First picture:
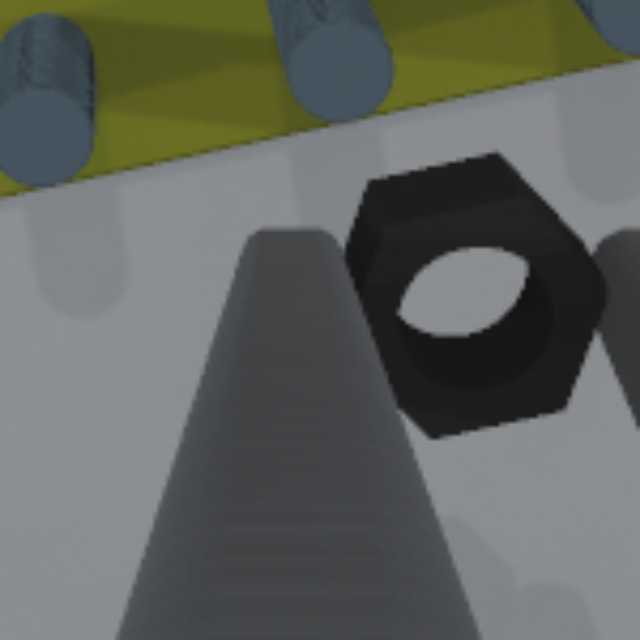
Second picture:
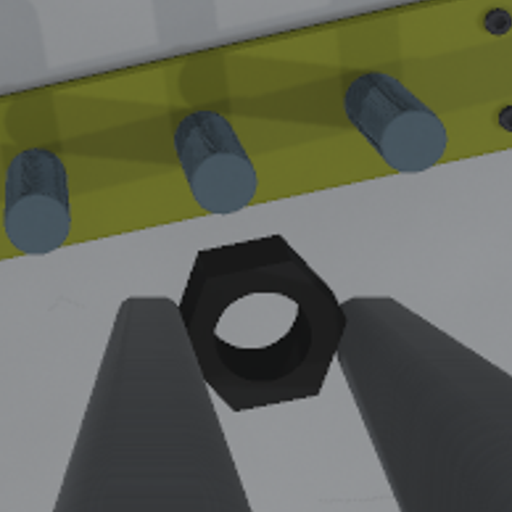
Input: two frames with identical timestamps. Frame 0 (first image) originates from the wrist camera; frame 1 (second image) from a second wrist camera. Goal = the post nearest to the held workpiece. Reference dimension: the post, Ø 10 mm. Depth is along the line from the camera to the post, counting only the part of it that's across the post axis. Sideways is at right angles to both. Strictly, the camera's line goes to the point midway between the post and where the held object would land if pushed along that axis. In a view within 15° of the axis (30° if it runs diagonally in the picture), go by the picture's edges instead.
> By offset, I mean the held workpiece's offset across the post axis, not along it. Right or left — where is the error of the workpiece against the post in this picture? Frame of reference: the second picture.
Left

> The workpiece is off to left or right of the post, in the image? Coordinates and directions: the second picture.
Left
